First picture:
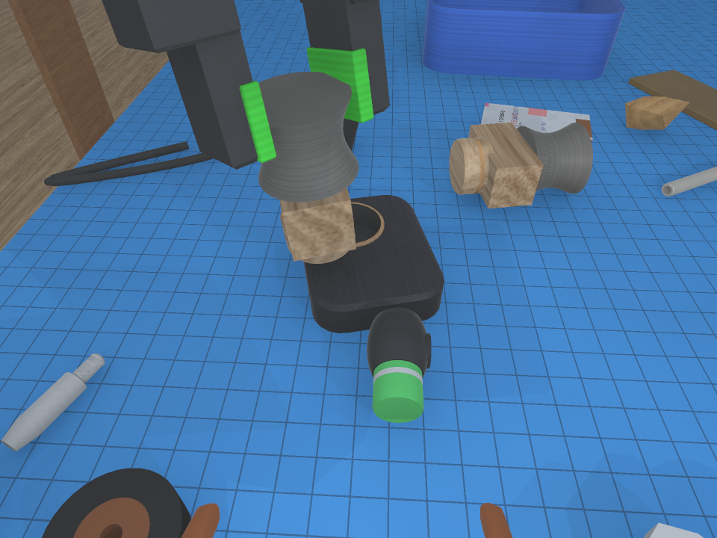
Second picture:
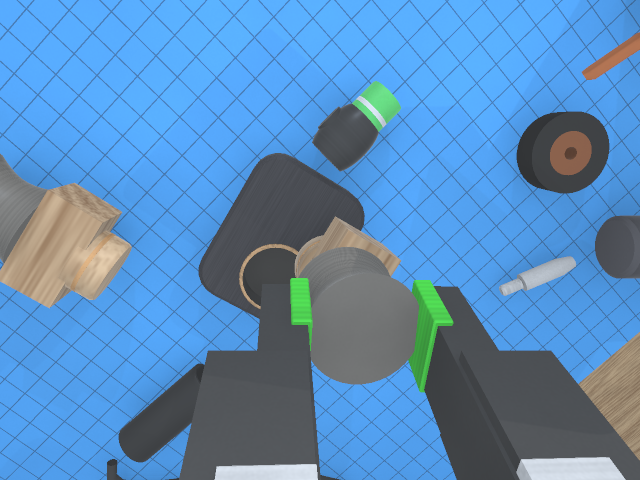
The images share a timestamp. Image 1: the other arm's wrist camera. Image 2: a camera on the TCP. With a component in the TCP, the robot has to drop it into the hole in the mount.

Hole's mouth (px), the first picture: (348, 222)
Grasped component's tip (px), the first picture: (321, 240)
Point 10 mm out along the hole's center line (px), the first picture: (348, 204)
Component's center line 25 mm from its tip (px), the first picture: (312, 190)
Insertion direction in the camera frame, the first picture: [0.00, 0.72, 0.69]
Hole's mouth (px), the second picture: (275, 279)
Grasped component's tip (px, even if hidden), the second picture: (326, 265)
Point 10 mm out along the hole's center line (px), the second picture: (275, 287)
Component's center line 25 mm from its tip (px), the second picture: (338, 286)
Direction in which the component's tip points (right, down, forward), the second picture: [-0.17, -0.26, 0.95]
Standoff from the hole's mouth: 7 mm
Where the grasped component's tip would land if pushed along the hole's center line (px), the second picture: (324, 260)
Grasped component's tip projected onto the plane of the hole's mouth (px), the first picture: (322, 253)
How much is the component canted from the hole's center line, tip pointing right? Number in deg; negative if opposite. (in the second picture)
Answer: -4.8
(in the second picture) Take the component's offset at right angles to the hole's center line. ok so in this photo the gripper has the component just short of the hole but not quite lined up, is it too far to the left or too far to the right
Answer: too far to the right
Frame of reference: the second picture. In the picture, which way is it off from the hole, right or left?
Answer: right
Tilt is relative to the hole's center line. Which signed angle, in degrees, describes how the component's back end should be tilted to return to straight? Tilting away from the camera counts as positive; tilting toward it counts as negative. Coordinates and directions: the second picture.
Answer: -1.7°
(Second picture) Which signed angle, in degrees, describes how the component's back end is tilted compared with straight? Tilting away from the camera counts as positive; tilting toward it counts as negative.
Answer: +1.7°
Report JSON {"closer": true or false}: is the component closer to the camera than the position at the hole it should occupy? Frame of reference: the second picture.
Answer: {"closer": true}
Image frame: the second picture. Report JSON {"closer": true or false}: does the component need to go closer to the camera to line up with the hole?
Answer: {"closer": false}
